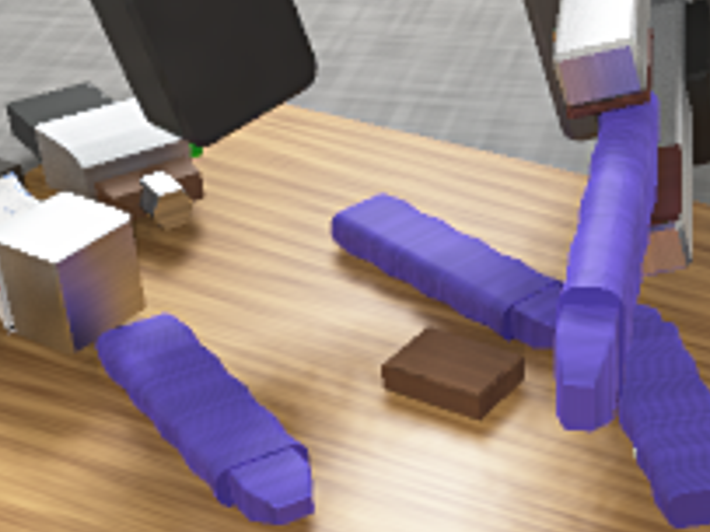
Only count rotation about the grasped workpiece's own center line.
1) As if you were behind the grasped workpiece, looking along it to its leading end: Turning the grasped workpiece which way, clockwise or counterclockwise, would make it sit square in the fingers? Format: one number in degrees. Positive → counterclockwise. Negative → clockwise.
-15

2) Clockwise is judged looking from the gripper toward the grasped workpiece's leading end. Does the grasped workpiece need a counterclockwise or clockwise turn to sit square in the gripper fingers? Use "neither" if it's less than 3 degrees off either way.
clockwise
